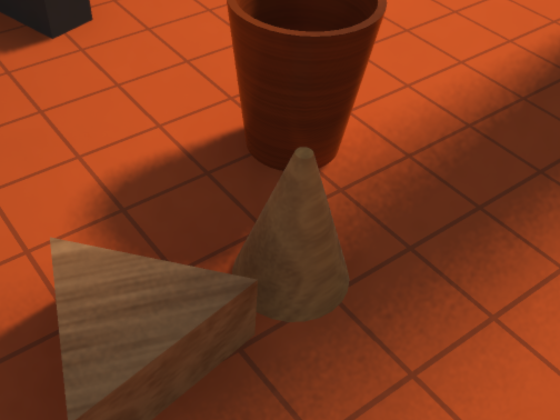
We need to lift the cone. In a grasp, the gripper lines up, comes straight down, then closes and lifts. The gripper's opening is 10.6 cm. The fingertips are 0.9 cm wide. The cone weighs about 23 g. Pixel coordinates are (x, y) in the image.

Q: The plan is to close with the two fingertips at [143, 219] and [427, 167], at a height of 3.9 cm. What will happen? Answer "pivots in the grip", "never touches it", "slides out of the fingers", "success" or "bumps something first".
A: success
